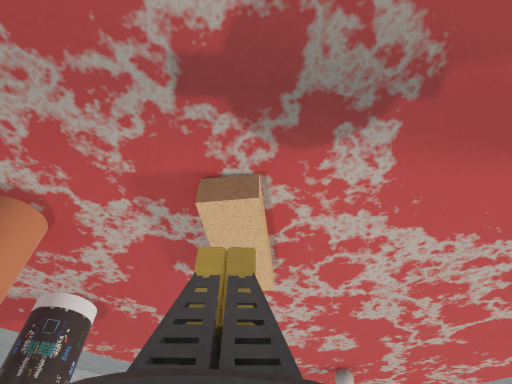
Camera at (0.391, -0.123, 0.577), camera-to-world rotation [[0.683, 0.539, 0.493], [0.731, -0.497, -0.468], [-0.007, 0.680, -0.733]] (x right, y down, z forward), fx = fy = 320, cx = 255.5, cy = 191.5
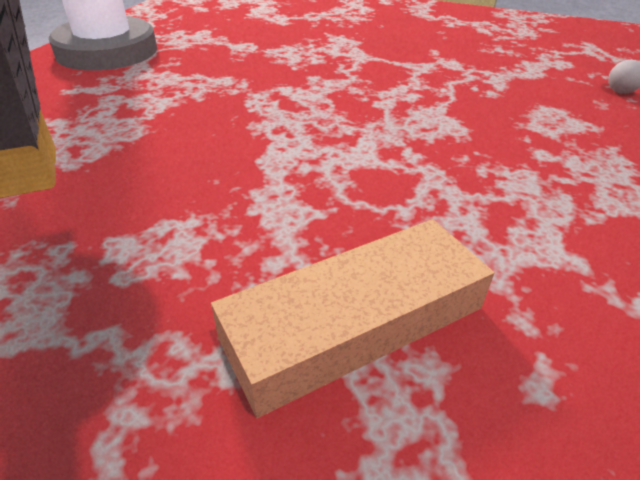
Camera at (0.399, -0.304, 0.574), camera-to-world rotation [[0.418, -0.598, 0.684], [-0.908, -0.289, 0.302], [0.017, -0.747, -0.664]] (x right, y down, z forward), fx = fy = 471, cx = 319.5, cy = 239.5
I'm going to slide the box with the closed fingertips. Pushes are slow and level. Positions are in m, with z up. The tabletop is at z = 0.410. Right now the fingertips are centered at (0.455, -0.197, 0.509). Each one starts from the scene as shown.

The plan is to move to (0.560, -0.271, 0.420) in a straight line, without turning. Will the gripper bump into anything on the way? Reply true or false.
true

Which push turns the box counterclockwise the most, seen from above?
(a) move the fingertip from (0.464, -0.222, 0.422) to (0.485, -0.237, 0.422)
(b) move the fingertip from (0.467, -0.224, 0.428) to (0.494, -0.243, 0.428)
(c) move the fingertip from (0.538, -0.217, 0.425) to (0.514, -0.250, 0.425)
(c)

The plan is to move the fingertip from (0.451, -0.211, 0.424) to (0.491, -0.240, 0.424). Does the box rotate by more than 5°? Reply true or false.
false

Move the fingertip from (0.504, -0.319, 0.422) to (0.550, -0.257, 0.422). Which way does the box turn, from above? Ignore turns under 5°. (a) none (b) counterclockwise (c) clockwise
b

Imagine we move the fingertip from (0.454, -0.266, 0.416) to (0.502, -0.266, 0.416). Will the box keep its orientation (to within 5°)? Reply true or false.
false

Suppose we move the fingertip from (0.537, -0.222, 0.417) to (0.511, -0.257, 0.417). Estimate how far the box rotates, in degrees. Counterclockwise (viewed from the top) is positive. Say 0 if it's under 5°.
28
